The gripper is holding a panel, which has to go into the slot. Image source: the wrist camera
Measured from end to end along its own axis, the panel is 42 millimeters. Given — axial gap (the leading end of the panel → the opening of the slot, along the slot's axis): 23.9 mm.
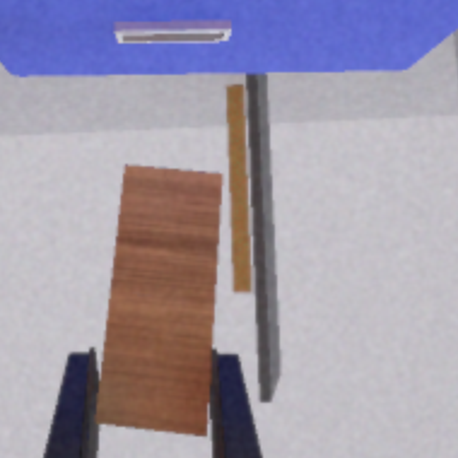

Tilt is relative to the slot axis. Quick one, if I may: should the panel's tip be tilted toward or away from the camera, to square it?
Toward

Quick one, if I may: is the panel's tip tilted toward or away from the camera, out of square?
Away

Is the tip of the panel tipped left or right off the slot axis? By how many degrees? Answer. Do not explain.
6° right

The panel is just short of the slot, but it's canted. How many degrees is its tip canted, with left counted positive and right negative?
-6°

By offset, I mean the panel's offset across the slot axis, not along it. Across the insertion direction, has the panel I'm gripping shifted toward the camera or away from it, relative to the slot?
It has shifted away from the camera.

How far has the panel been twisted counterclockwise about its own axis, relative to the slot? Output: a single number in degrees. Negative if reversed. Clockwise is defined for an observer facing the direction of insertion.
0
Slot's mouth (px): (172, 37)
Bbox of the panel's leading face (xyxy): [124, 163, 223, 178]
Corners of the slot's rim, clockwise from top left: (121, 34), (224, 33), (222, 40), (123, 42)
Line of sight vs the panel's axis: 74°
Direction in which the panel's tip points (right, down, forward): [0.11, -0.92, 0.38]
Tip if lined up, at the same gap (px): (174, 168)
